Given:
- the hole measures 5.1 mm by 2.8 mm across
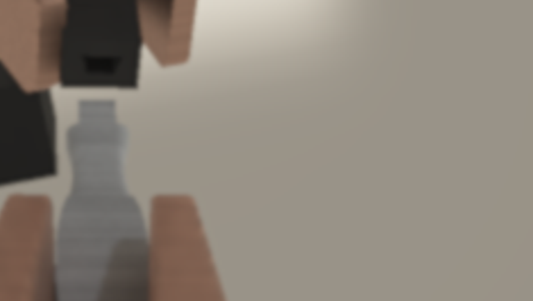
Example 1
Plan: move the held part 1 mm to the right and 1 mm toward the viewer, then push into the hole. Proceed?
No. Tilt the held part's tail end 2 degrees to the right, pivoting on its tip. Turn it 2 degrees clockwise, as seen from its tail end. Then make that move, and slide it straight in.
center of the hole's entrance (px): [101, 65]
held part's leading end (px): [96, 106]
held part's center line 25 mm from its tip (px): [101, 262]
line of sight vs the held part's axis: 40 degrees
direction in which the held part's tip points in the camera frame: [-0.06, -0.60, 0.80]
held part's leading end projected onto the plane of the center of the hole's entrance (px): [93, 72]
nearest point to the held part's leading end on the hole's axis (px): [104, 98]
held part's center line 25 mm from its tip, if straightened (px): [111, 262]
